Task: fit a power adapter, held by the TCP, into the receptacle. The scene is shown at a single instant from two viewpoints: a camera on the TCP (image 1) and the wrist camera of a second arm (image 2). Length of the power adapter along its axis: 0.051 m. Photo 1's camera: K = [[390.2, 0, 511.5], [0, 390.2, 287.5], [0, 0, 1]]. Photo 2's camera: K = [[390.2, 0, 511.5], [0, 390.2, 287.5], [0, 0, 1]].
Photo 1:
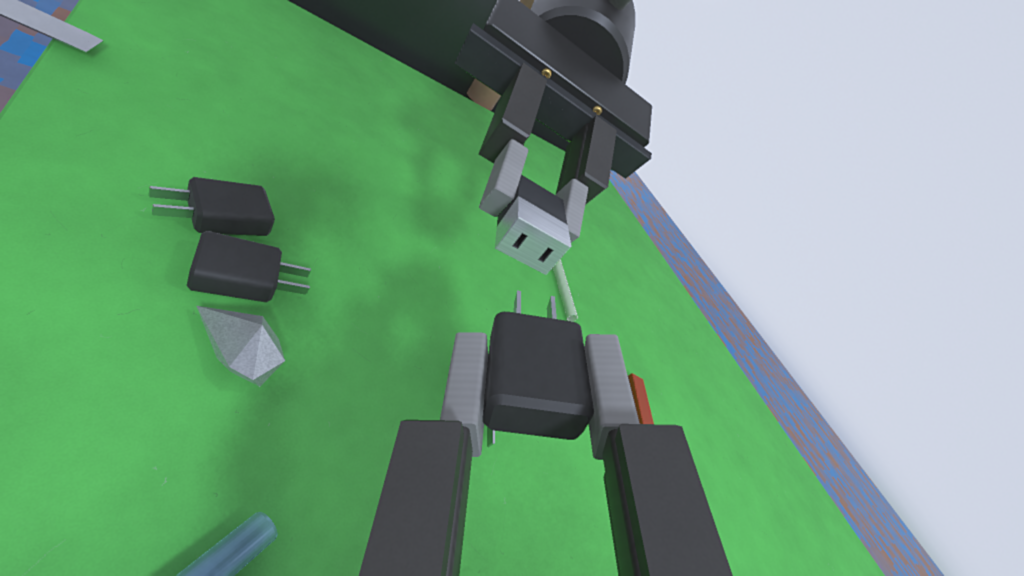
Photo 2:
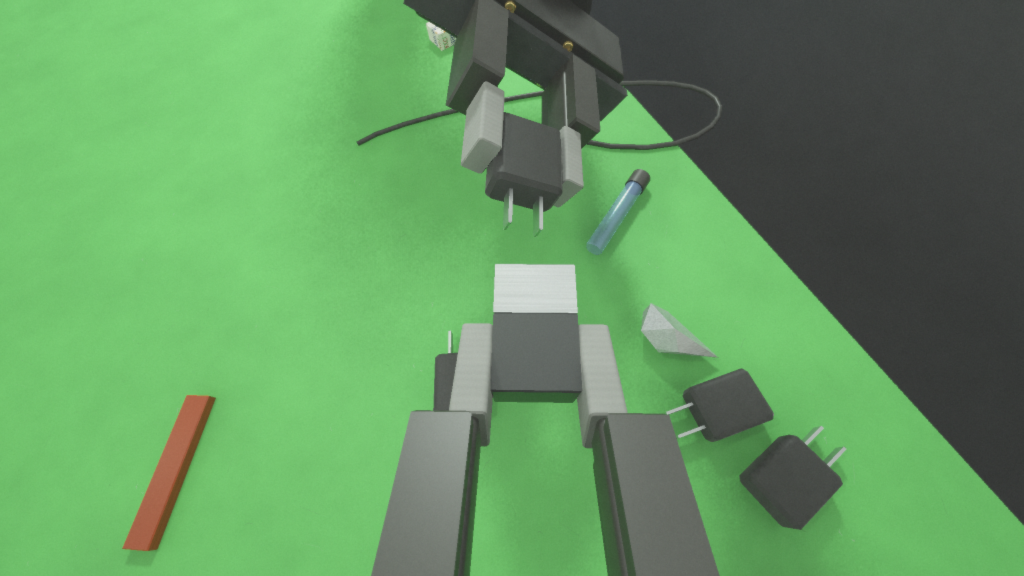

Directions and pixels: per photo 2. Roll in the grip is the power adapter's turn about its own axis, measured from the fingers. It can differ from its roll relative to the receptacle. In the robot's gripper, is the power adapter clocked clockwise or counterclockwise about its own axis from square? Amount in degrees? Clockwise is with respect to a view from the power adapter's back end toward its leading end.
clockwise, 11 degrees

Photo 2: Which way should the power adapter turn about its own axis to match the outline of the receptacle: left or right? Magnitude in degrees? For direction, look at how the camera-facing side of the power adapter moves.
left, 21 degrees

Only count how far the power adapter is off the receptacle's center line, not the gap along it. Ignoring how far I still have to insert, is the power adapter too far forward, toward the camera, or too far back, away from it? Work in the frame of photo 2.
It's too far back.

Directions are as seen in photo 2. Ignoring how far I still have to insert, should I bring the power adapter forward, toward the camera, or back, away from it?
I should bring it forward.

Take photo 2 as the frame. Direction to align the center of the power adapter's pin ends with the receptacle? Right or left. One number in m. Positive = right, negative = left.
0.004
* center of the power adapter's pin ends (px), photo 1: (534, 299)
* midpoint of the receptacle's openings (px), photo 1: (532, 248)
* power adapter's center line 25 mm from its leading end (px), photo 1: (535, 349)
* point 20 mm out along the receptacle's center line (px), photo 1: (534, 278)
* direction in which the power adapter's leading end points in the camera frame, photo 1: [0.03, -0.64, 0.77]
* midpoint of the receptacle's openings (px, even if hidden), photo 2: (533, 276)
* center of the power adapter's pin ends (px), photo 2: (522, 229)
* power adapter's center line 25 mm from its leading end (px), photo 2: (523, 178)
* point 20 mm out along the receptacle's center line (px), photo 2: (533, 227)
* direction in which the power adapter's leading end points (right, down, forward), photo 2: [-0.03, 0.90, -0.43]
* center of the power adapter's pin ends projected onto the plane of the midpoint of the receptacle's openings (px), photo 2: (522, 283)
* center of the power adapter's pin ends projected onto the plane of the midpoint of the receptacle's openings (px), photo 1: (532, 262)
